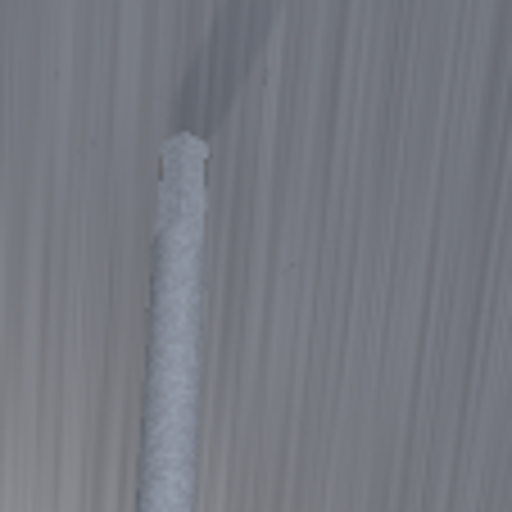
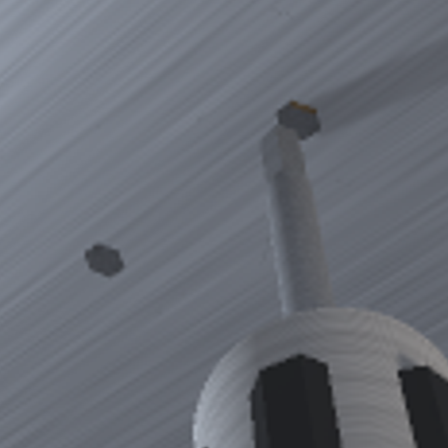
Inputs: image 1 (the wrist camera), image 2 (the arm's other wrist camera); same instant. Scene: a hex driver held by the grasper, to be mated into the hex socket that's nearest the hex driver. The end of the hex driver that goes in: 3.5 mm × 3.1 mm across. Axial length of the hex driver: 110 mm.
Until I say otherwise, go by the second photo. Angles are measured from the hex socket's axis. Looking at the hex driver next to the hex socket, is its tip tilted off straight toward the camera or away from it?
Its tip is tilted off away from the camera.
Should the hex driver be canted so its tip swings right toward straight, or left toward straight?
Right
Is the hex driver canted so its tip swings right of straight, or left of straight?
Left
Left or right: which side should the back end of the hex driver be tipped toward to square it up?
Left
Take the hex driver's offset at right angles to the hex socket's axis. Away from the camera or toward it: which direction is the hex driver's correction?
Toward the camera.
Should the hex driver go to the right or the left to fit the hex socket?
It should go to the right.
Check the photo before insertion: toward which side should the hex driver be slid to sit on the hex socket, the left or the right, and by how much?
The right, 1 mm
